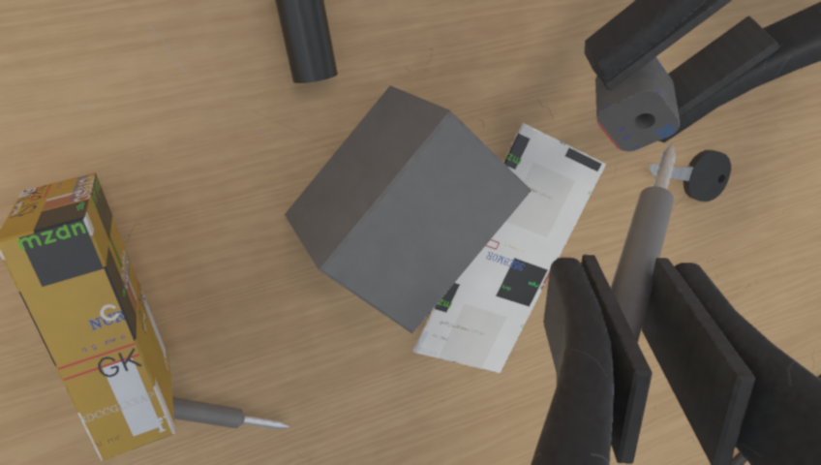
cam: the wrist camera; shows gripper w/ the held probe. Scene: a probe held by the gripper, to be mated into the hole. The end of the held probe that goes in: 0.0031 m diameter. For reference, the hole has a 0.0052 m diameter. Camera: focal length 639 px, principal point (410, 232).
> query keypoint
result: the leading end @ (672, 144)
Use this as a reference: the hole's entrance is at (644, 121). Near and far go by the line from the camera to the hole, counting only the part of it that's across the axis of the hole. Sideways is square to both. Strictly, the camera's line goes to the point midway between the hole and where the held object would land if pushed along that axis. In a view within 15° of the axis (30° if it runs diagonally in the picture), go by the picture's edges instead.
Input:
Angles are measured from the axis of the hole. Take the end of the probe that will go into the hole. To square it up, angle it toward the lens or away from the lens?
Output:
Toward the lens
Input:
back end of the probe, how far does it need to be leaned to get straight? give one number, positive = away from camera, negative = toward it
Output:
+9°
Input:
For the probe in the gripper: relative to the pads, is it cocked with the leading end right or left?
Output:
right
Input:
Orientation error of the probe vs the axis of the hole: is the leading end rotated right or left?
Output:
right
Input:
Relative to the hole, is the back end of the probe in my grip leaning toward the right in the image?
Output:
No
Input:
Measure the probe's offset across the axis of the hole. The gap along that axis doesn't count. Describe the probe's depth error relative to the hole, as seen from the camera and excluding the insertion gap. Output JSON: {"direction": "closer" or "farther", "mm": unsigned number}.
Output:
{"direction": "closer", "mm": 5.5}
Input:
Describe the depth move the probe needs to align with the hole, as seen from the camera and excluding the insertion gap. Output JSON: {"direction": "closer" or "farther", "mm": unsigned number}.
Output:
{"direction": "farther", "mm": 5.5}
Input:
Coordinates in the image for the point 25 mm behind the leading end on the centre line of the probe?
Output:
(652, 214)
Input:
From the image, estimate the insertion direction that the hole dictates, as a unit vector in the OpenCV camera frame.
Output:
[0.15, -0.78, 0.61]
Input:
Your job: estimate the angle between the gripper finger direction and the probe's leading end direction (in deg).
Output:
32
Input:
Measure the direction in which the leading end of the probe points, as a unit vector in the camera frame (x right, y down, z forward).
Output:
[0.42, -0.67, 0.61]
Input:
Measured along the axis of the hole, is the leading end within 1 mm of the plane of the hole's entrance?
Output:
no
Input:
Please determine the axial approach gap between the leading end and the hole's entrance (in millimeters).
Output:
15.5
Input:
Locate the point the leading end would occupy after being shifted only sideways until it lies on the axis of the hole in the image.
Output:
(649, 164)
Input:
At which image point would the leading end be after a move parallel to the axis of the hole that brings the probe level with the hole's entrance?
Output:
(665, 100)
